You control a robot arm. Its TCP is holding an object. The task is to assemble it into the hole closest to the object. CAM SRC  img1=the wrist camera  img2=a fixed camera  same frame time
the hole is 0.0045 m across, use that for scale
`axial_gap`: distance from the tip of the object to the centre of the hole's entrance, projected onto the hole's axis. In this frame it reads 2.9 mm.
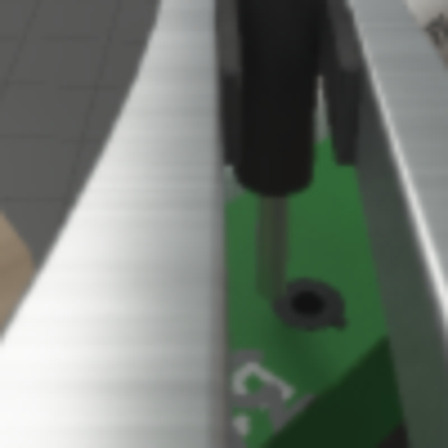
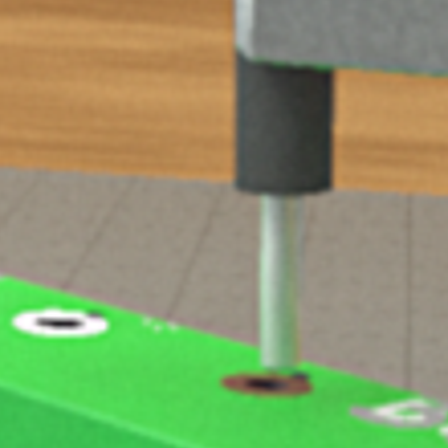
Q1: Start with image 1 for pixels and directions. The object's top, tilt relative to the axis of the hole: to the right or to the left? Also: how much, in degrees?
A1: 0°
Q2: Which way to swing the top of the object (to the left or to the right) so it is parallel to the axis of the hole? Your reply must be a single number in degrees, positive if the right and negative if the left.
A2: 0
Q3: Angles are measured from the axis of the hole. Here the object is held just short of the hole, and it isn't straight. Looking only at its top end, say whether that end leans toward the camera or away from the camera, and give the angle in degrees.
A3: Away from the camera, 3°
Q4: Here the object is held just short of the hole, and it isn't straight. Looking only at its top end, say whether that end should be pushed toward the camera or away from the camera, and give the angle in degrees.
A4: Toward the camera, 3°
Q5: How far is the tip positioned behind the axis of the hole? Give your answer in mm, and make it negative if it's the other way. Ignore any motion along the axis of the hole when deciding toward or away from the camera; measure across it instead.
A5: -1.6
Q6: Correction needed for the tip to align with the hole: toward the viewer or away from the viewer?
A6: Away
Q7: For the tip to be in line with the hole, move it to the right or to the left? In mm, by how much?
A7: Right, 4.7 mm
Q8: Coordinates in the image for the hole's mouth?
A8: (307, 303)
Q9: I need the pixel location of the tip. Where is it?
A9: (271, 292)
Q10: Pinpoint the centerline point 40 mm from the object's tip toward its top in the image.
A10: (277, 9)
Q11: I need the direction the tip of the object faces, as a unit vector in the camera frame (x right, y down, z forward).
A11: [0.02, 0.90, 0.43]
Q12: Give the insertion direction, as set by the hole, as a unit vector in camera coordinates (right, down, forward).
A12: [0.02, 0.88, 0.47]
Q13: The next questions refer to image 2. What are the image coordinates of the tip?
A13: (280, 369)
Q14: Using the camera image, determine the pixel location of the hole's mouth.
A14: (266, 384)
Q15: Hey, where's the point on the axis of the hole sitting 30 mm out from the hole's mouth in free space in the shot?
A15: (284, 87)
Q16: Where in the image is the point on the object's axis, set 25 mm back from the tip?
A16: (284, 115)
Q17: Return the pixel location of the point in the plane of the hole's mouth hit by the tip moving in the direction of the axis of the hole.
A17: (278, 398)
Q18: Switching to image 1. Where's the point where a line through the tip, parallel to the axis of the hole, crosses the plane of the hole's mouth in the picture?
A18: (270, 310)
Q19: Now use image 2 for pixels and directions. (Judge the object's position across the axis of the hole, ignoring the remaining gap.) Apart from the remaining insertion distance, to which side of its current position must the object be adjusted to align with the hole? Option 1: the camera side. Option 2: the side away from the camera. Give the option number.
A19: 2
